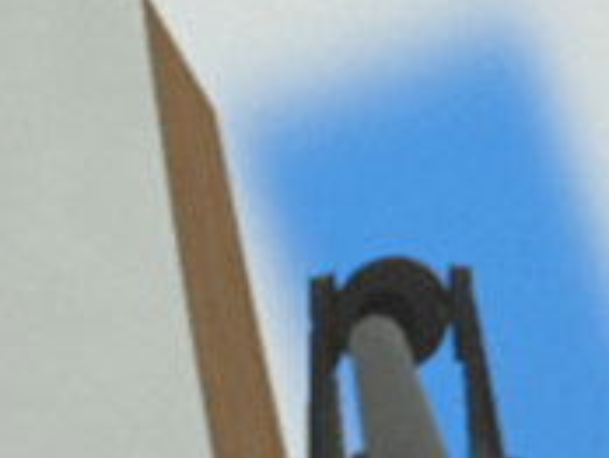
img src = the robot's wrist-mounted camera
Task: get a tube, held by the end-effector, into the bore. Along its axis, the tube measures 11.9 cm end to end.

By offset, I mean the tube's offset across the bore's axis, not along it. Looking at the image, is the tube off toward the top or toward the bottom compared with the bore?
It's off toward the bottom of the image.

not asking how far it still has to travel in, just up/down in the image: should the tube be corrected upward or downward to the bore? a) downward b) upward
b

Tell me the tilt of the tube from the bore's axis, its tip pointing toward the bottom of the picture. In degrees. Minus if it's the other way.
-5.2

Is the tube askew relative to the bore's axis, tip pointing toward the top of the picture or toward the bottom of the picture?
Up

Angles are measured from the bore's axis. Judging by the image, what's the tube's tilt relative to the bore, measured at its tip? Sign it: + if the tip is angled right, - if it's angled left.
-8.4°

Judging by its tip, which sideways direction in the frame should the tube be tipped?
Right
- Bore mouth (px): [387, 320]
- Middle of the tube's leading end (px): [376, 343]
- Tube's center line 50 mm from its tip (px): [394, 414]
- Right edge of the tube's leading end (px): [404, 342]
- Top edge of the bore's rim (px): [387, 290]
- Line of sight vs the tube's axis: 12.7 degrees
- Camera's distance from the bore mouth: 23.6 cm

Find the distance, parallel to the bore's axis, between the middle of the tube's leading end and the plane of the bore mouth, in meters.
Unclear when looking along the axis: probably 0.0150 to 0.0390 m. A look from the side would help.
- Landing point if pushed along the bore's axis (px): [387, 329]
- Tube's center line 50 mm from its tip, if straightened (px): [344, 384]
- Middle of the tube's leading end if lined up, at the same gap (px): [376, 333]
